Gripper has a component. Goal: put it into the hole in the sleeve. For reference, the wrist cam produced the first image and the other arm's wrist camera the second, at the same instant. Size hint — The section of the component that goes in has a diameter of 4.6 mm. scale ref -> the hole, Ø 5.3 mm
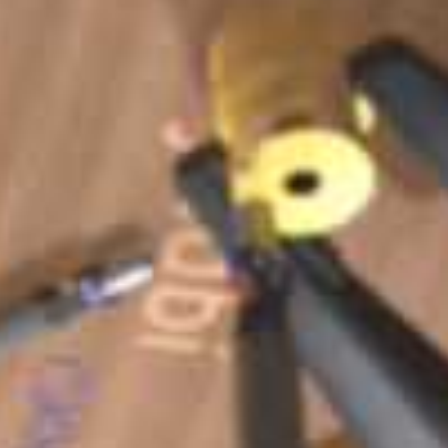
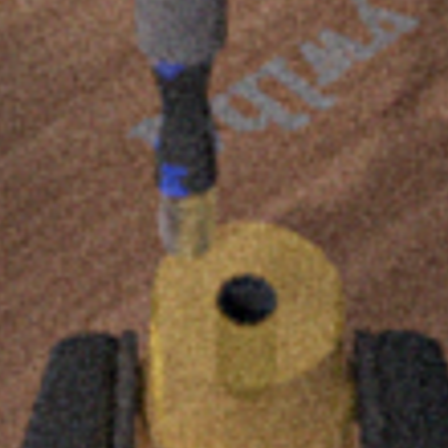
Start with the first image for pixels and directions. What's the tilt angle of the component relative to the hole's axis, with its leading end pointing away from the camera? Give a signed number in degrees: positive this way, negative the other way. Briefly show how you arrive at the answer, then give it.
Leading end at (255, 209)
30 mm back along its center line: (269, 416)
If it were straight, that would be at (277, 420)
The difference has a component of 4.4 px towards the camera
At about 6.01 px/mm, that's 4.4 / 6.01 = 0.7 mm
Its rear end leans asin(0.7 / 30) = 1° that way, so its leading end points away from the camera
=> 1
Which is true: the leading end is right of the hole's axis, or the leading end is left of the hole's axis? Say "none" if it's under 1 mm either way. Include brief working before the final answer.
Leading end at (255, 209), hole at (302, 183)
Gap along the axis ≈ 3.6 mm
Pushed straight in, it lands at (253, 187)
Its miss has a component of 49.7 px left
Scale that way ≈ 8.42 px/mm
Offset = 49.7 / 8.42 = 5.9 mm
=> left
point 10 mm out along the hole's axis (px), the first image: (311, 245)
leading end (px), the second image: (189, 239)
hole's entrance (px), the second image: (247, 299)
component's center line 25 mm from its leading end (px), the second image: (181, 7)
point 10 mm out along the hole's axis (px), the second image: (248, 216)
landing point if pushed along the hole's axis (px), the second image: (189, 268)
